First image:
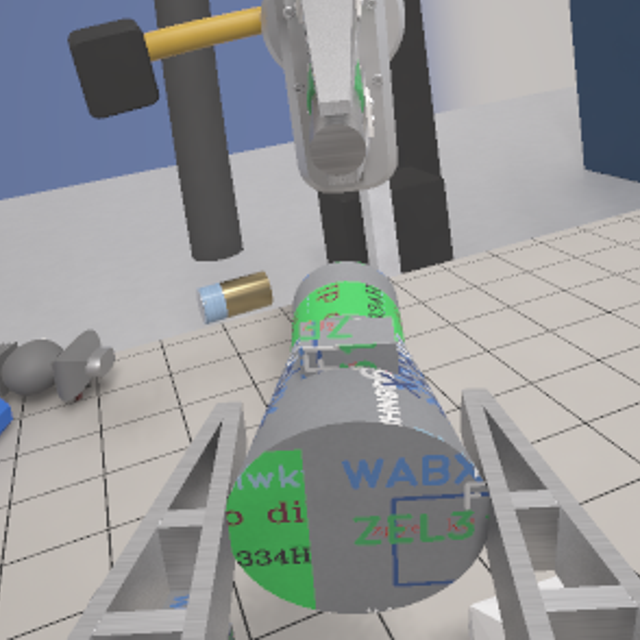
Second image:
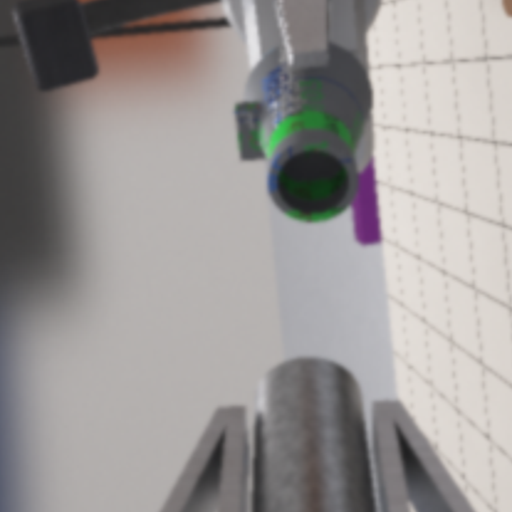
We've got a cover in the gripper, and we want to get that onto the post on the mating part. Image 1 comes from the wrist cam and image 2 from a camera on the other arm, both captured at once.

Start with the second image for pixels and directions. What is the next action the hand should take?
Shift the cover 3.4 mm left. Then slide it straight on.
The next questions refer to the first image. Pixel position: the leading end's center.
(345, 305)
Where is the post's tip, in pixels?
(337, 150)
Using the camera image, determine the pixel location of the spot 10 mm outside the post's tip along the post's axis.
(338, 164)
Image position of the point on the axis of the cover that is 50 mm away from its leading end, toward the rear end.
(358, 522)
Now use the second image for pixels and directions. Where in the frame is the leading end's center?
(313, 182)
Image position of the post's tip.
(308, 400)
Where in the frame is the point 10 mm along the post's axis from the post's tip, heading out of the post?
(306, 357)
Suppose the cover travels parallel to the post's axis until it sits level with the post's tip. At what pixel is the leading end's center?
(330, 399)
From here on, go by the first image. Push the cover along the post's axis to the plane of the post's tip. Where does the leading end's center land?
(338, 160)
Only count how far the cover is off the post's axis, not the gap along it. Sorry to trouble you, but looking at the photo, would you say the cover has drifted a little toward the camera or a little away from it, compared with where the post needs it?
away
